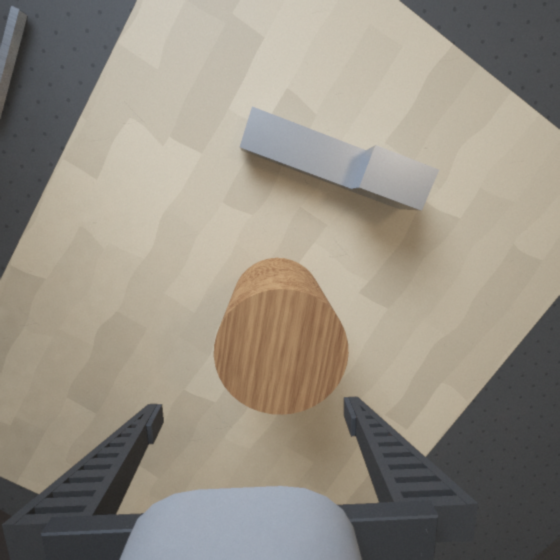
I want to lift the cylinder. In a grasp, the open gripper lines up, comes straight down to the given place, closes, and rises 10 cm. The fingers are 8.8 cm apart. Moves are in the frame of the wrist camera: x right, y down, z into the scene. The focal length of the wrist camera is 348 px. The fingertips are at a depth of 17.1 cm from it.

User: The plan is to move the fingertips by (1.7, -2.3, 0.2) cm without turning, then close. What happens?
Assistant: The fingers miss it, and close on air.

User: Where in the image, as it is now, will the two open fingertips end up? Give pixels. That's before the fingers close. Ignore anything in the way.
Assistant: (199, 364) and (376, 358)

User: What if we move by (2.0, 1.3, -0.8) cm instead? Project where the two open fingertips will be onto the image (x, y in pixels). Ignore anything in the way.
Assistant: (200, 446) and (387, 439)

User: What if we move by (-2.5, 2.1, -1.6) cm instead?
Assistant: (93, 473) and (293, 465)

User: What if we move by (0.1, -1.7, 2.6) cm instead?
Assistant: (181, 365) and (336, 359)

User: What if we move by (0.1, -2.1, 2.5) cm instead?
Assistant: (180, 357) and (337, 352)
